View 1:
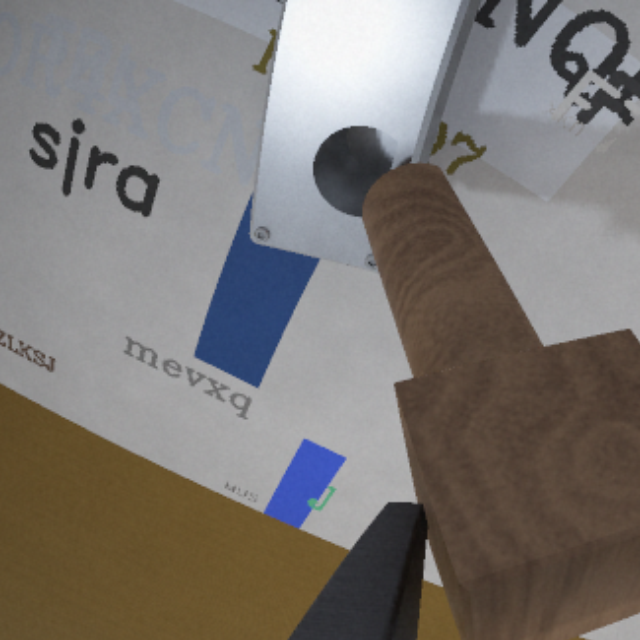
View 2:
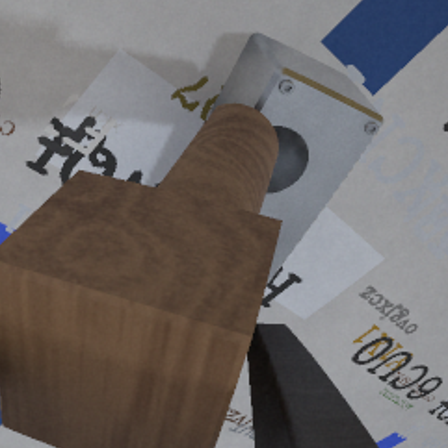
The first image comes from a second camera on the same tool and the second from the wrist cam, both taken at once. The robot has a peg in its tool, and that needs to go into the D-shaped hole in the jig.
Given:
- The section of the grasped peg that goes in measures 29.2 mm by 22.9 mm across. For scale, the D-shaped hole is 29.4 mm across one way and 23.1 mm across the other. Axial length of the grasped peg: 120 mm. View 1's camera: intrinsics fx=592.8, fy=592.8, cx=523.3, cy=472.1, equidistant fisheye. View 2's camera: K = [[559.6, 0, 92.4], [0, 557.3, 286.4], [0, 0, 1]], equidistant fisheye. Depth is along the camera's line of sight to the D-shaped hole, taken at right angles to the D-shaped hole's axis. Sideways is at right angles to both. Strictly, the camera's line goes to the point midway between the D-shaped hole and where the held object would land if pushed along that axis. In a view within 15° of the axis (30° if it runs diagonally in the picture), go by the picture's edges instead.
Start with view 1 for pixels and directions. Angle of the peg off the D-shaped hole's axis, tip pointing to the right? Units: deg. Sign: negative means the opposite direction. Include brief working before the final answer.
Tip at (412, 208)
50 mm back along its center line: (461, 315)
If it were straight, that would be at (369, 301)
The difference has a component of 87.1 px to the right
At about 4.47 px/mm, that's 87.1 / 4.47 = 19.5 mm
Its back end leans asin(19.5 / 50) = 23° that way, so its tip points to the left
Answer: -23
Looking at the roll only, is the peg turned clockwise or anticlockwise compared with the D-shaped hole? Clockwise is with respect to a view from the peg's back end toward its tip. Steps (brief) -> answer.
Across its tip, its midline runs from (373, 216) to (451, 201)
Matched to the D-shaped hole, that would run from (373, 205) to (450, 211)
So it's rolled about 18° anticlockwise
Answer: Anticlockwise
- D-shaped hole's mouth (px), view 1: (360, 172)
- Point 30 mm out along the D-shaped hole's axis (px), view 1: (328, 214)
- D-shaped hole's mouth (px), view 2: (270, 160)
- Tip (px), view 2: (235, 144)
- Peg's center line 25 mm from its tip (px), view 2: (221, 172)
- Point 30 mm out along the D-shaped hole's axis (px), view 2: (292, 211)
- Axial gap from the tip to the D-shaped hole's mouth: 6.4 mm
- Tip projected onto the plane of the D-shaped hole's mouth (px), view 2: (232, 135)
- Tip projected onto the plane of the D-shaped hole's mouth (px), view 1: (417, 199)
